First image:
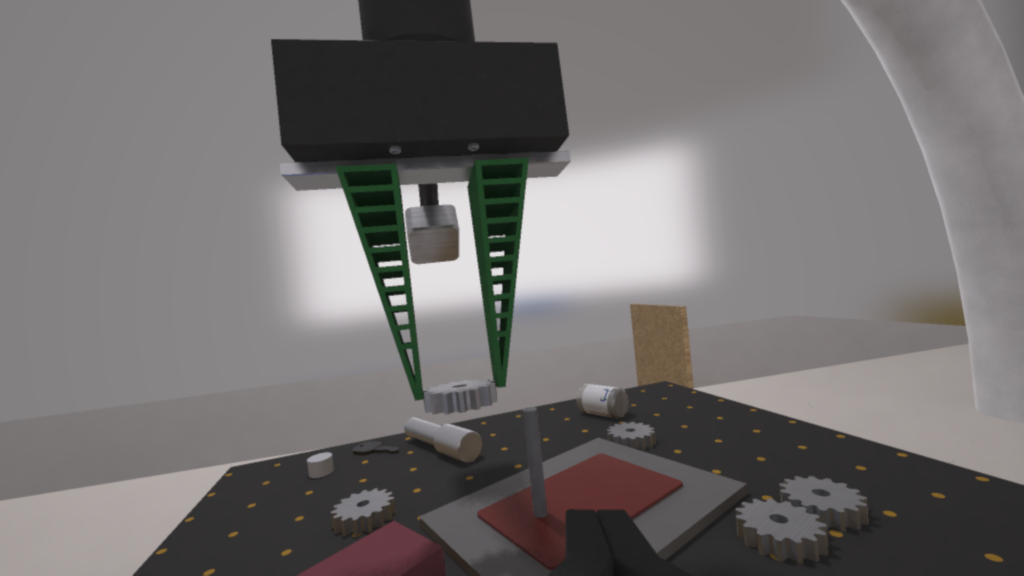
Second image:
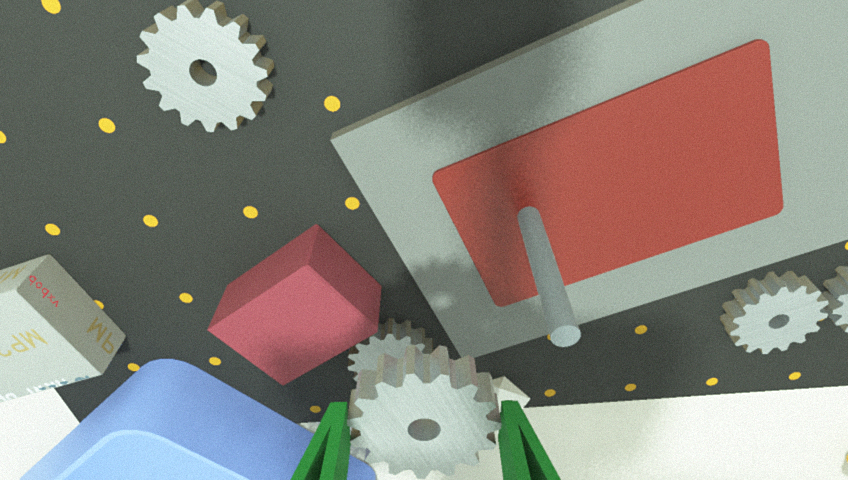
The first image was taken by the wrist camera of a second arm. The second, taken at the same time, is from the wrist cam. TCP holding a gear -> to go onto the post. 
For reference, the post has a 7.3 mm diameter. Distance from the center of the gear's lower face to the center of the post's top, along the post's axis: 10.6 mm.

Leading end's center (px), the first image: (461, 404)
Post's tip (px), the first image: (529, 409)
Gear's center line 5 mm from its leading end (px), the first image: (460, 394)
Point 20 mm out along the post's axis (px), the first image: (525, 370)
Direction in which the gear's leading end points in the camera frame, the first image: [0.12, 0.99, -0.04]
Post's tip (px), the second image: (565, 336)
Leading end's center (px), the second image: (423, 399)
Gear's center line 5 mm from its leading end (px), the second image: (424, 416)
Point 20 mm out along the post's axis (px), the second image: (586, 403)
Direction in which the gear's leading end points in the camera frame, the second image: [-0.01, -0.51, 0.86]
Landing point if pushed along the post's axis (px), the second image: (423, 365)
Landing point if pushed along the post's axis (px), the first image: (464, 427)
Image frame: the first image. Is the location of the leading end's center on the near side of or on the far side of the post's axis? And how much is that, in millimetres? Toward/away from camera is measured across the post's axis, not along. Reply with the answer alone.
Near side, 15.0 mm
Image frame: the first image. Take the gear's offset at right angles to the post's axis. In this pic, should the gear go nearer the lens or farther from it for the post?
Farther
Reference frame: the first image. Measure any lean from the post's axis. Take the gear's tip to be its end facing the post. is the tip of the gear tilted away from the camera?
no
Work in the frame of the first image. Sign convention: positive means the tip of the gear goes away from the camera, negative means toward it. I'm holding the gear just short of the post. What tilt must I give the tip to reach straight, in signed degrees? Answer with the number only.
4
